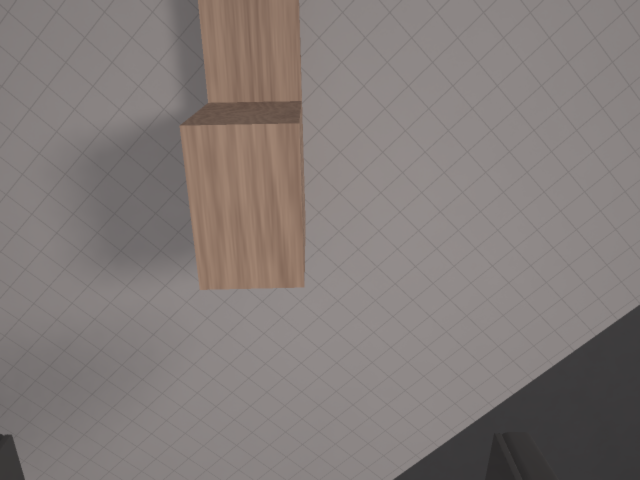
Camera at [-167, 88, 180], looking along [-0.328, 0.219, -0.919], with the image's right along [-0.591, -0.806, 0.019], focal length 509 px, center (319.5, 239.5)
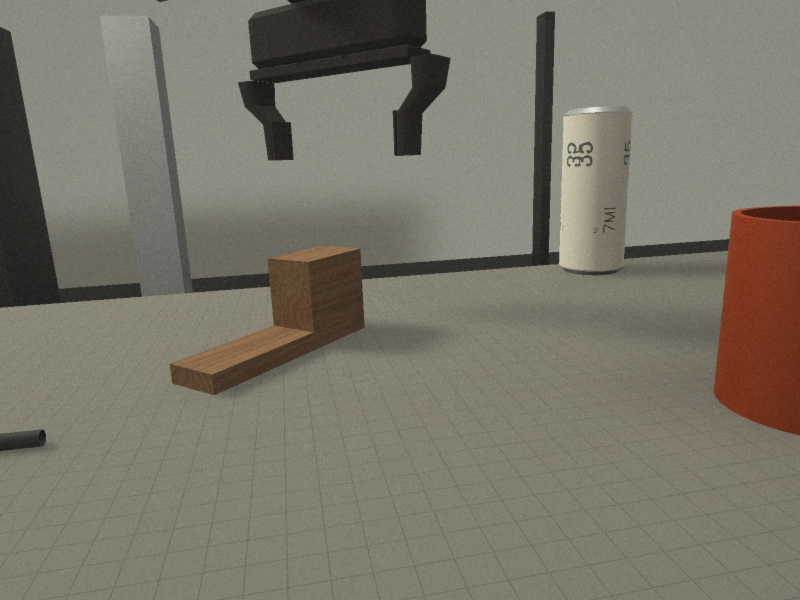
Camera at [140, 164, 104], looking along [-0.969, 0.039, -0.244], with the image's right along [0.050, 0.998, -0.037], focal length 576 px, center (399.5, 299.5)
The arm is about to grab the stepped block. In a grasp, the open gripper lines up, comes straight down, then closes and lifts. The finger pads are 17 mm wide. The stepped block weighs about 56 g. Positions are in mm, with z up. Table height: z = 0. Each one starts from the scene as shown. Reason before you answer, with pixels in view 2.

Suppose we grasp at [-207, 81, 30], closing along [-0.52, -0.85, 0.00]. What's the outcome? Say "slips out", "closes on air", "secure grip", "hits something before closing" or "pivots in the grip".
Open fingertips: [185, 280] and [301, 292]
Their height above the table: 30 mm
Way in: a finger hits the stepped block at [309, 255].
Answer: hits something before closing

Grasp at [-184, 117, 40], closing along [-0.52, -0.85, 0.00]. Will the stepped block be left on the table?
Open fingertips: [231, 269] and [362, 280]
Their height above the table: 40 mm
Way in: clear.
The fingers overlap it by 10 mm from their tips.
Width at the pads: 30 mm
Once gripped, the pads press on it head-on.
Weight: about 56 g
Center of mass: [303, 307], 4 mm horizontally from the middle of where it's gripped
The pads can hold that.
Answer: No

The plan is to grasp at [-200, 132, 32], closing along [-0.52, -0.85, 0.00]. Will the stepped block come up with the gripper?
Open fingertips: [261, 275] and [389, 286]
Their height above the table: 32 mm
Way in: clear.
The fingers overlap it by 17 mm from their tips.
Width at the pads: 30 mm
Once gripped, the pads press on it head-on.
Weight: about 56 g
Center of mass: [303, 307], 19 mm horizontally from the middle of where it's gripped
The pads can hold that.
Answer: Yes

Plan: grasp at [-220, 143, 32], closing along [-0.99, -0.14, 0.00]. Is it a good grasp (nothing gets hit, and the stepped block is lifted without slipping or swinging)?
Open fingertips: [335, 261] and [350, 289]
Their height above the table: 32 mm
Way in: clear.
The fingers overlap it by 18 mm from their tips.
They meet a corner or a slope.
That's too steep for friction to hold.
Answer: No.
